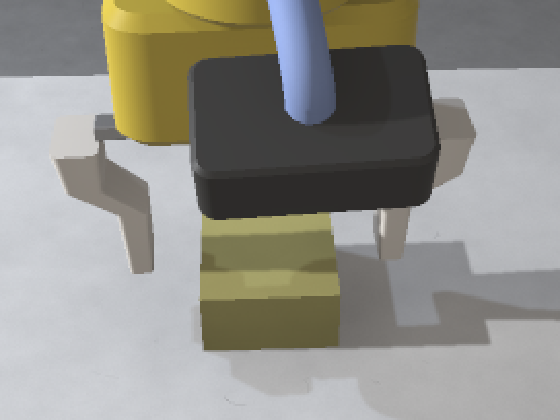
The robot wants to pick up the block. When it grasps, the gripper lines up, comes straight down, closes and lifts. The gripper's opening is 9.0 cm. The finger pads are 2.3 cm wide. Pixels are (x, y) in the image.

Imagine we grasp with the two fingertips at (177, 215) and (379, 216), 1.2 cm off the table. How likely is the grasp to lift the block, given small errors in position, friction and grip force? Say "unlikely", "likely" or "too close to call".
too close to call
